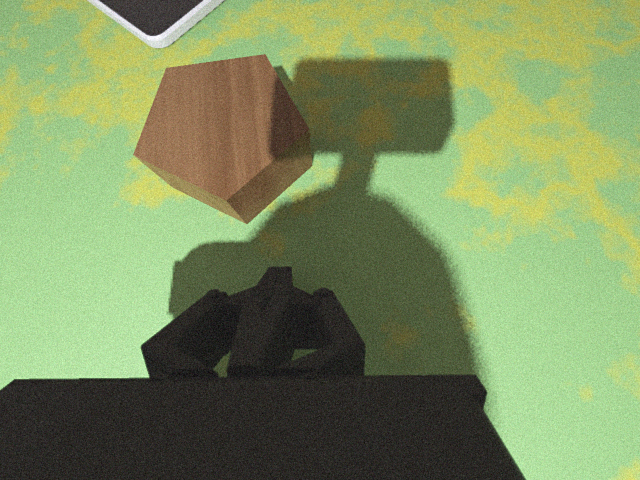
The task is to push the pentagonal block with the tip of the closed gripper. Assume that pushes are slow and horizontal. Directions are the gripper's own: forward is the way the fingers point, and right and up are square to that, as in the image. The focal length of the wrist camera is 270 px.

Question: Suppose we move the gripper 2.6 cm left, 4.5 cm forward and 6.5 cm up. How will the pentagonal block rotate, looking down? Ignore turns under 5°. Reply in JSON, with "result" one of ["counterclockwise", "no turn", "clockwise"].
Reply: {"result": "no turn"}
